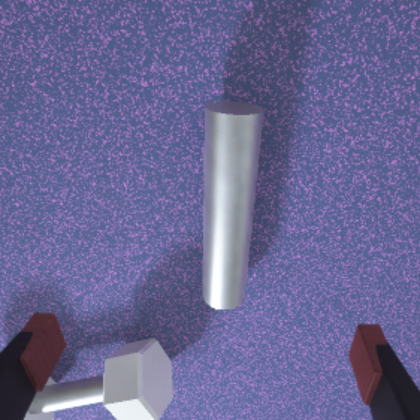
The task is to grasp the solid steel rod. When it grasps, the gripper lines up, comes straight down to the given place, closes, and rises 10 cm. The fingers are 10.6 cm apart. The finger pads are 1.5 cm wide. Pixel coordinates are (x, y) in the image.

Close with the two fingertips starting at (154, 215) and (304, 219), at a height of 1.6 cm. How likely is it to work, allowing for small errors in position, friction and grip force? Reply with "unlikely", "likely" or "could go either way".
could go either way
